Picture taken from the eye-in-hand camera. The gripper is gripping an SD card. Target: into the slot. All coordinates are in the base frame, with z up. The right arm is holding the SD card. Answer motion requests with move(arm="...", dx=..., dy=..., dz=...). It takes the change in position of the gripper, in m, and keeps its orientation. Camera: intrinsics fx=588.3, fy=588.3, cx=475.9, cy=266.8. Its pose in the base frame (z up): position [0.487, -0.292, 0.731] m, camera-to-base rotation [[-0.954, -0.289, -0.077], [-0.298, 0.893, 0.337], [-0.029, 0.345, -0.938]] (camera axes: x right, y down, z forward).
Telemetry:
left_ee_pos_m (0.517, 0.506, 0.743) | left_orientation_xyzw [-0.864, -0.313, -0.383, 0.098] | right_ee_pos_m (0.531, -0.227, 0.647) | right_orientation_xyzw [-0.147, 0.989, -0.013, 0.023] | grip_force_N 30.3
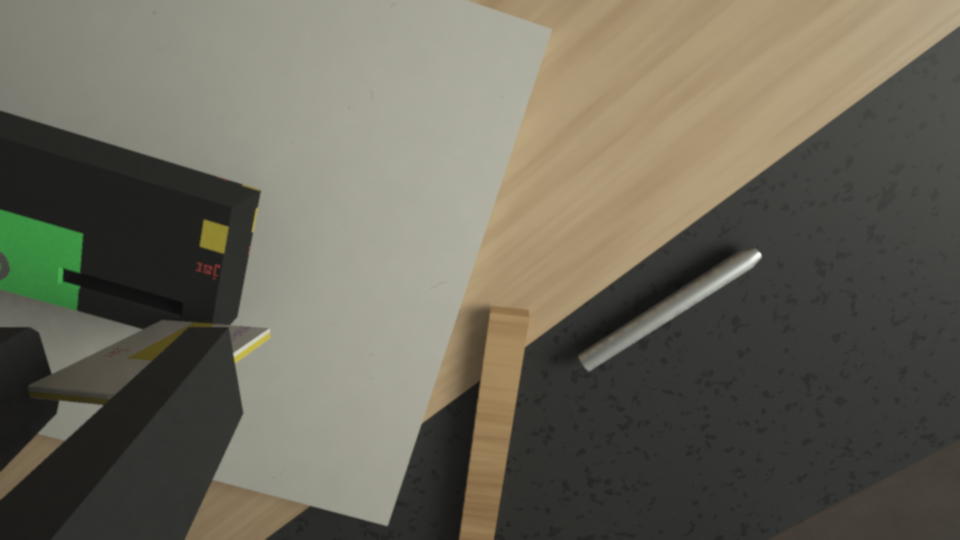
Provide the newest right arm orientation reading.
[-0.147, 0.989, -0.013, 0.023]
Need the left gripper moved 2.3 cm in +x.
move(arm="left", dx=0.023, dy=0.000, dz=0.000)
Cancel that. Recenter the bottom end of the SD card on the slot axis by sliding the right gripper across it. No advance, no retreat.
move(arm="right", dx=0.022, dy=0.000, dz=0.000)
